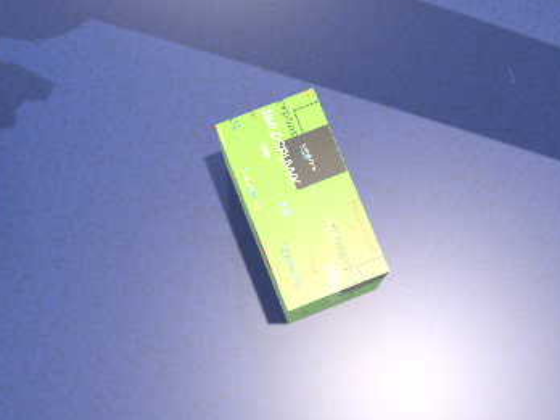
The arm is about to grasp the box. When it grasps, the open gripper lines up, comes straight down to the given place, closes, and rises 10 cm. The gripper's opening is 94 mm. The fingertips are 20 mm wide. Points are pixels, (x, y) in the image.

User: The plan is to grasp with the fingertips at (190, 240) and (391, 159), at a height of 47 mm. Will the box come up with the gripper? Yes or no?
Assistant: Yes
